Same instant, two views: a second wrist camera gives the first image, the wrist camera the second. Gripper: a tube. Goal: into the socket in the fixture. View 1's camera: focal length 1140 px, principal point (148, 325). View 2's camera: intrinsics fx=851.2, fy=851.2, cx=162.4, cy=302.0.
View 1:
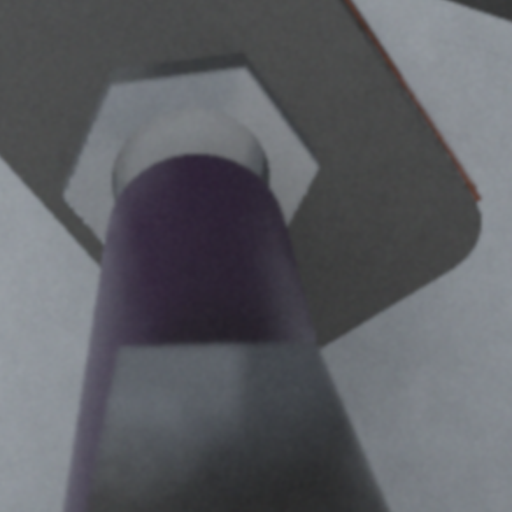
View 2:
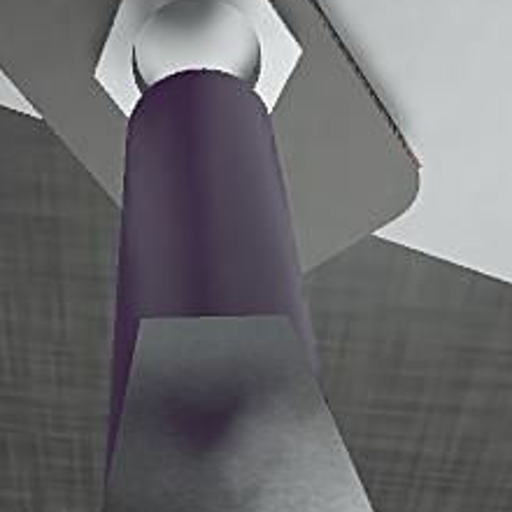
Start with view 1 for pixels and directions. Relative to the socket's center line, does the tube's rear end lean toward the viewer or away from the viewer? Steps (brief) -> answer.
If it were straight, the tube would be seen about 29° from end-on
It's seen about 21° from end-on
Its rear end leans 29 - 21 = 8° toward the viewer, so its tip points away from the viewer
=> toward

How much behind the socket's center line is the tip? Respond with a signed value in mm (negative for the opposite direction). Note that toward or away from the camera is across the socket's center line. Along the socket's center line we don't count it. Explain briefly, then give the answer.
View 1: tip at (196, 241), socket at (190, 183)
View 2: tip at (199, 136), socket at (196, 63)
Let g be the gap along the axis, d the offset away from view 1's camera, and s the offset to the right in view 1
s ≈ 0.0 mm
In view 1 it looks 9.7 mm out along the axis: 0.43 g + 0.9 d = 9.7
In view 2 it looks 14.6 mm out along the axis: 0.29 g - 0.95 d + 0.07 s = 14.6
Solving: g = 33.4 mm, d = -5.2 mm
=> -5.2
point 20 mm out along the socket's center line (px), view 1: (195, 231)
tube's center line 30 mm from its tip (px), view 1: (200, 314)
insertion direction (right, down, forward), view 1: [-0.01, -0.54, 0.84]
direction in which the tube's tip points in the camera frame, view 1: [0.02, -0.42, 0.91]
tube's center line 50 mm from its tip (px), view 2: (209, 288)
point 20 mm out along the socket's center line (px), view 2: (196, 91)
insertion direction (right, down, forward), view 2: [0.03, -0.54, 0.84]
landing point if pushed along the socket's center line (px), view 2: (198, 84)
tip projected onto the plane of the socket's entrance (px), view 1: (188, 158)
